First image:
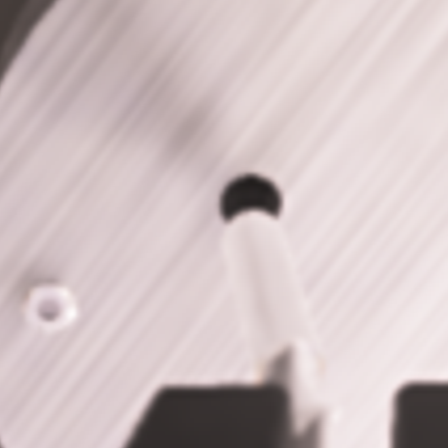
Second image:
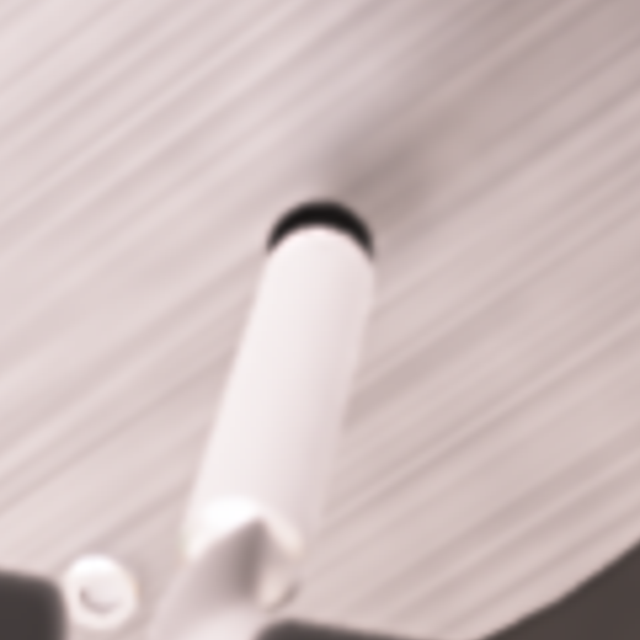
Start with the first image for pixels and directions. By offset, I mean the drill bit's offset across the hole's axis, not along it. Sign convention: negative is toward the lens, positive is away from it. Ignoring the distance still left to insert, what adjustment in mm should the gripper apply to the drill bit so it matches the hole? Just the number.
-1.2

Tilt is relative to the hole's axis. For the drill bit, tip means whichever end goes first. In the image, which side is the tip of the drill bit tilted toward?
Left
